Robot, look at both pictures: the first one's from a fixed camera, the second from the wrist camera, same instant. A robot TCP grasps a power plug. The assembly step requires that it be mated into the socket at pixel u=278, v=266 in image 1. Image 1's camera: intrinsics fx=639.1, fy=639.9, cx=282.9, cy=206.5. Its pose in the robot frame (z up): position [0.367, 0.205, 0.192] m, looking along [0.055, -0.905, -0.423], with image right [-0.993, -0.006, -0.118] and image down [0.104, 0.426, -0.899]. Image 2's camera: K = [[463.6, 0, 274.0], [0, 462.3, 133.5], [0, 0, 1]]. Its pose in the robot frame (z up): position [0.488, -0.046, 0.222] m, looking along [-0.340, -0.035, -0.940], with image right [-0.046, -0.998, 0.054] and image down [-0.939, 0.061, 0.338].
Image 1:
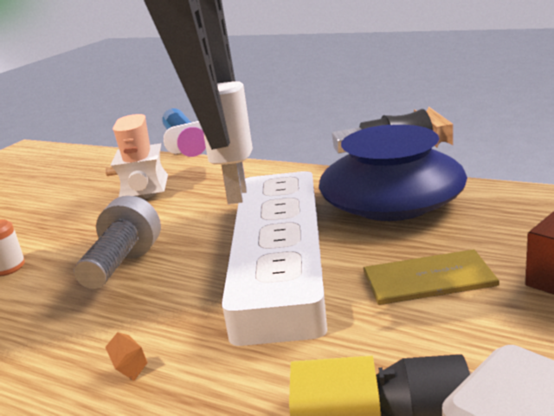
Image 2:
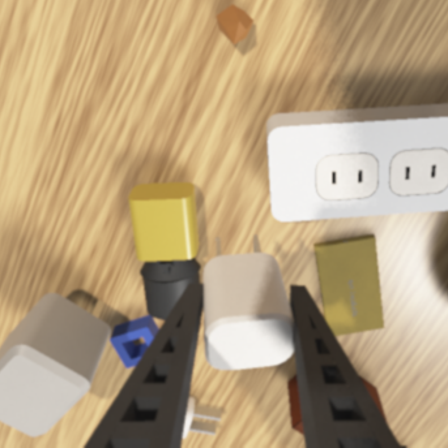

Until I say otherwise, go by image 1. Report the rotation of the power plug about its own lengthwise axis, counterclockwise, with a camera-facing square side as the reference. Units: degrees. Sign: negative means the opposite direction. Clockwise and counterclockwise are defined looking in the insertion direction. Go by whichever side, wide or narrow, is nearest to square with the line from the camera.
-11
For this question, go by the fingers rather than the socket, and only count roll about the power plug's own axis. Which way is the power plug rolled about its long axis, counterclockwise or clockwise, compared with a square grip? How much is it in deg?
Counterclockwise, 2°
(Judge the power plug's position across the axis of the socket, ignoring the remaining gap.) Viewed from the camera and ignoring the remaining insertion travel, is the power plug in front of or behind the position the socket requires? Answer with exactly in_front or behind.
in_front
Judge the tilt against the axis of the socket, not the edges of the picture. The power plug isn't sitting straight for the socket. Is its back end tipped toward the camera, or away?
Away
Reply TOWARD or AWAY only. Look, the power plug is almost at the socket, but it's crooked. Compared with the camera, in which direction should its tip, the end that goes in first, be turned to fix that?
AWAY
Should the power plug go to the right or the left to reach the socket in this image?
The right
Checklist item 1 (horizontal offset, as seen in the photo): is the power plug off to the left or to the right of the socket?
Left
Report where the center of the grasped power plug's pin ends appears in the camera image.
(237, 198)
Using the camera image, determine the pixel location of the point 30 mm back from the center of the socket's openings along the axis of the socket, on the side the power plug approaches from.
(271, 215)
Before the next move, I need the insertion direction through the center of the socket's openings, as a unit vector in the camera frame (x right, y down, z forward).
[0.12, 0.90, 0.42]
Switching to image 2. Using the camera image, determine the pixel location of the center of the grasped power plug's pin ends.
(236, 243)
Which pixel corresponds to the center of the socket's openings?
(347, 177)
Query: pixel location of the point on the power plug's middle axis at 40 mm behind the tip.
(248, 326)
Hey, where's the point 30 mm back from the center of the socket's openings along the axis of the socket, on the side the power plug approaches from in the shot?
(361, 207)
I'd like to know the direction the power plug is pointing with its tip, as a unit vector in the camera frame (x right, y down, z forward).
[-0.15, -0.32, 0.93]
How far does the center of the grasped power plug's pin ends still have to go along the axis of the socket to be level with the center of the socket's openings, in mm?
64.3 mm
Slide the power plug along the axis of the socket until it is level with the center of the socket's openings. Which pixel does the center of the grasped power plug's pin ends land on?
(239, 167)
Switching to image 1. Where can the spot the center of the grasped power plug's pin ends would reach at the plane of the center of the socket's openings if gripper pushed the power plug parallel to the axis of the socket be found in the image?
(258, 325)
